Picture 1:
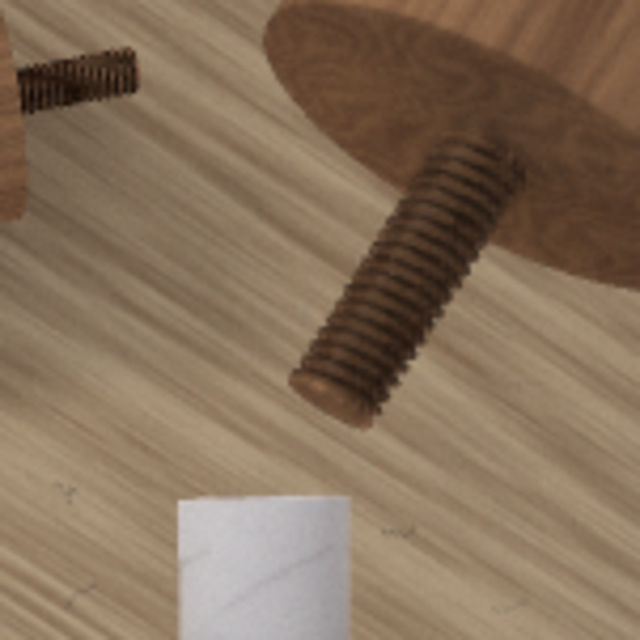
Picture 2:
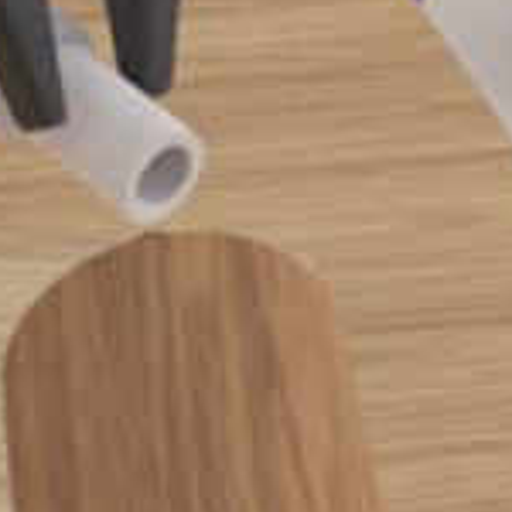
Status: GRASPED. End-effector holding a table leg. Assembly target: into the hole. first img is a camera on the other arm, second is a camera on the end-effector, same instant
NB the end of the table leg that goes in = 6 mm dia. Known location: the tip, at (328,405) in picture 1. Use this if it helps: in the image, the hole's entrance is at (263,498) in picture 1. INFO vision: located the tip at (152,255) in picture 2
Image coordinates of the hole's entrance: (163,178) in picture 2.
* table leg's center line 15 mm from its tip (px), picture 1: (465,187)
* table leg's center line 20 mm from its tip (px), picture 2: (173,396)
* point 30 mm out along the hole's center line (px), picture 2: (381,351)
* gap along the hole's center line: 5 mm
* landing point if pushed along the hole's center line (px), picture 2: (118,226)
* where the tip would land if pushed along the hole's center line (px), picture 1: (328,494)
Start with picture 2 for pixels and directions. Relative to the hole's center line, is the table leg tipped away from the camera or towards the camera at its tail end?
towards
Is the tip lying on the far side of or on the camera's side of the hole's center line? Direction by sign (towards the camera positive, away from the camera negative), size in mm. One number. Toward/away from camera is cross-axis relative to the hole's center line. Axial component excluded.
1
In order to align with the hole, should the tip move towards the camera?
no
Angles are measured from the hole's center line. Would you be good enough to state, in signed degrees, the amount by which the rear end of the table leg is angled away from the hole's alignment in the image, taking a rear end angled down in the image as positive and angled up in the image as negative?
+23°
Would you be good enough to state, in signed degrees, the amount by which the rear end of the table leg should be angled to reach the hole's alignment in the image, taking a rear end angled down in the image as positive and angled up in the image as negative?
-23°
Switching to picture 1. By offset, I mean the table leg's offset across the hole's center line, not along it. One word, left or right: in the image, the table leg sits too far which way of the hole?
right
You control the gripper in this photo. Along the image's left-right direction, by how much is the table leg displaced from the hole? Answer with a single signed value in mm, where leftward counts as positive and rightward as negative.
-4 mm
